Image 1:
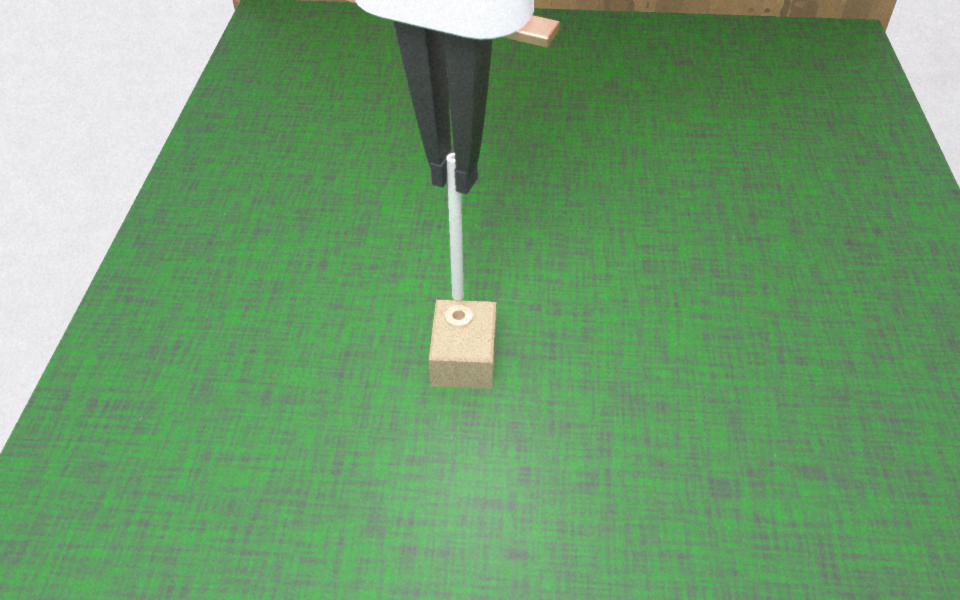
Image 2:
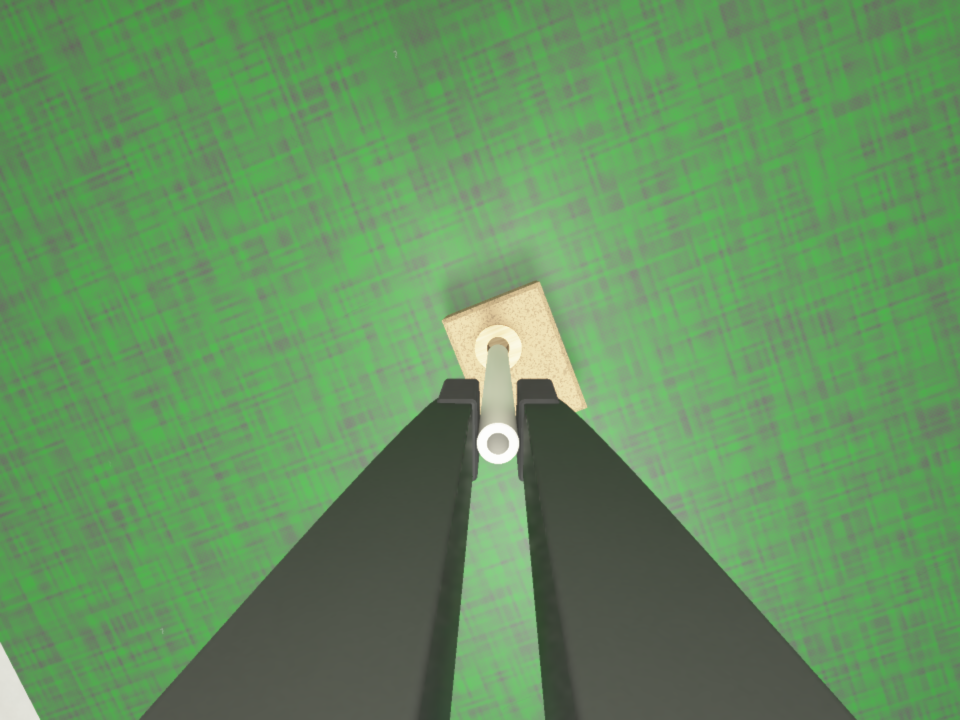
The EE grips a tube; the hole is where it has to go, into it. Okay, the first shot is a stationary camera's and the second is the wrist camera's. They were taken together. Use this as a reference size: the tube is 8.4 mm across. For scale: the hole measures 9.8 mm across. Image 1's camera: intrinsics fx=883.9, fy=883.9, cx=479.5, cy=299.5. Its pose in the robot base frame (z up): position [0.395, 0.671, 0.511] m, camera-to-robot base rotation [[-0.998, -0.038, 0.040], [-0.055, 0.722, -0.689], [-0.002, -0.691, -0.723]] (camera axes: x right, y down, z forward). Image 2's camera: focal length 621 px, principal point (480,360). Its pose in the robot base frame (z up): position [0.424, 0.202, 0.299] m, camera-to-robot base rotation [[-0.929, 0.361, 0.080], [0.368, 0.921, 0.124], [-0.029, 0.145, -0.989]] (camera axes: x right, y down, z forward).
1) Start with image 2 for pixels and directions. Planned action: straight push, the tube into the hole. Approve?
Yes. It's lined up and straight, so push it straight in.
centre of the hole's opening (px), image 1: (458,315)
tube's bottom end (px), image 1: (458,296)
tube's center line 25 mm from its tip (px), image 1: (457,271)
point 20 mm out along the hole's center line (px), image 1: (458,296)
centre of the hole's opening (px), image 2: (498,348)
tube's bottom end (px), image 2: (497,354)
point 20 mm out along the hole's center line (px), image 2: (498,354)
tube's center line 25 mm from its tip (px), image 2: (497,365)
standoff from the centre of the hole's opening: 20.3 mm
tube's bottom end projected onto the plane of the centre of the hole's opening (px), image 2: (497,348)
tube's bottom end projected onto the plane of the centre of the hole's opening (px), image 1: (458,315)
